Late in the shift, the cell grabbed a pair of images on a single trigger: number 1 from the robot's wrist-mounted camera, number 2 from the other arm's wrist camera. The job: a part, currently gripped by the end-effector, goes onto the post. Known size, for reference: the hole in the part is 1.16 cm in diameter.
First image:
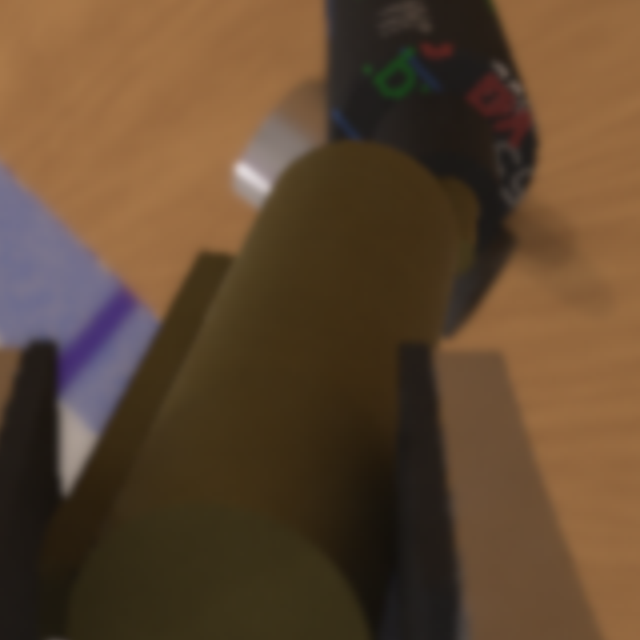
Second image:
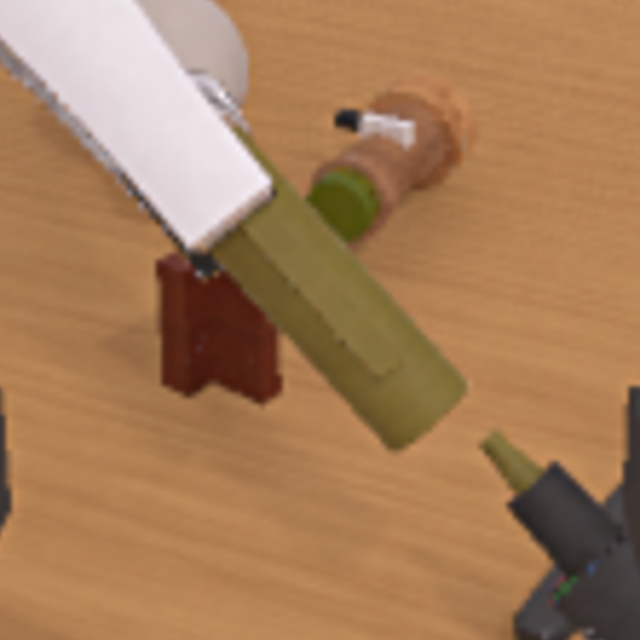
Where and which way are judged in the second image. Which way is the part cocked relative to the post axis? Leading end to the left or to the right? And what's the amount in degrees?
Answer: 1° left

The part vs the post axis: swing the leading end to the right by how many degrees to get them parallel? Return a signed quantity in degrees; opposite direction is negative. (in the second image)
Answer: 1

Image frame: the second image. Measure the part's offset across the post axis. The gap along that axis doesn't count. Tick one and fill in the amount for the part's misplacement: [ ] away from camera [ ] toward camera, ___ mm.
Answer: Toward camera, 7.7 mm

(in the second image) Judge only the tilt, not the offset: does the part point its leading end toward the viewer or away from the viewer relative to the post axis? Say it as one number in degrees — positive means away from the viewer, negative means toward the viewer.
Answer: 9

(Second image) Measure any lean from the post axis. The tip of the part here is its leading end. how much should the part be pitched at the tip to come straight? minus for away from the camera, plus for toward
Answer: +9°
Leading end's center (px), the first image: (359, 234)
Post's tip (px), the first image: (452, 255)
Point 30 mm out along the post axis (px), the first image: (491, 471)
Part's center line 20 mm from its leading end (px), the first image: (312, 369)
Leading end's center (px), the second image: (430, 418)
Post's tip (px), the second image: (486, 436)
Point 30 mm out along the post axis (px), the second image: (341, 280)
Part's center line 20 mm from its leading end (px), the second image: (332, 309)
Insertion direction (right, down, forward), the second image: [0.68, 0.73, -0.02]
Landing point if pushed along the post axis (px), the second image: (466, 457)
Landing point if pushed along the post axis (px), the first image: (356, 195)

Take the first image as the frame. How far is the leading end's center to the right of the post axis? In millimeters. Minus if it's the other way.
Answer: -6.6

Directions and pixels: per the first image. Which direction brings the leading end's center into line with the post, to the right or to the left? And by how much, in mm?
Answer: 6.6 mm right
